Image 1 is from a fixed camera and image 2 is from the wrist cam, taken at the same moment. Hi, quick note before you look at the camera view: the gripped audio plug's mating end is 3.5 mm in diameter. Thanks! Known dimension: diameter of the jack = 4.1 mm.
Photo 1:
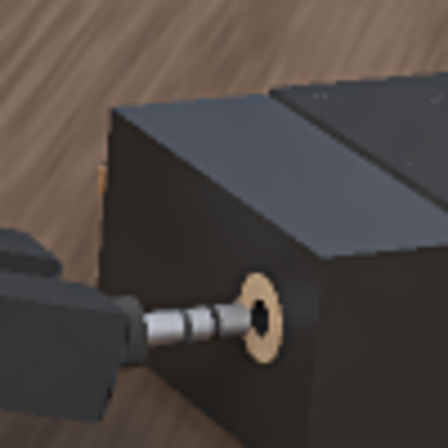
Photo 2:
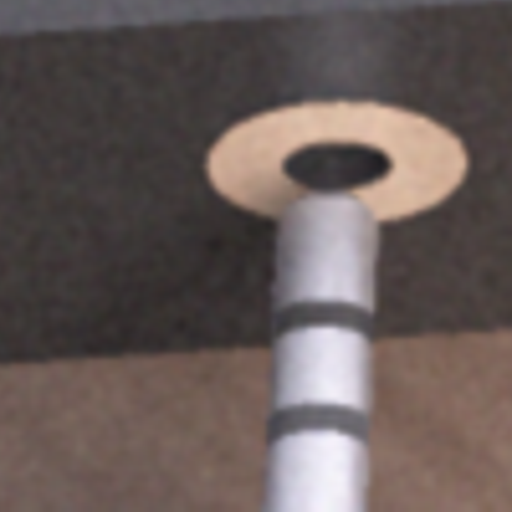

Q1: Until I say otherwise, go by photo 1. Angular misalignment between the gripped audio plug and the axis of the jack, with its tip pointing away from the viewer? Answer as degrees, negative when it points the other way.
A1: 0

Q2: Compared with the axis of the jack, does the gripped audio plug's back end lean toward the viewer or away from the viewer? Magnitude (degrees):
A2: 0 deg
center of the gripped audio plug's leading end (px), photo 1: x=247, y=318
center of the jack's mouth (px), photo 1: x=260, y=317
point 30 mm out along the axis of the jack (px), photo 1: x=10, y=346
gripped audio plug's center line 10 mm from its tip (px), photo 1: x=165, y=328
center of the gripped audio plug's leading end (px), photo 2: x=328, y=203
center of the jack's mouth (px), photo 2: x=337, y=164
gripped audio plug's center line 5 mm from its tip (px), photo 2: x=322, y=343
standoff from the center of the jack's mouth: 1.4 mm
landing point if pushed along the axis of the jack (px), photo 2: x=330, y=165
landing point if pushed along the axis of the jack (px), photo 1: x=259, y=317
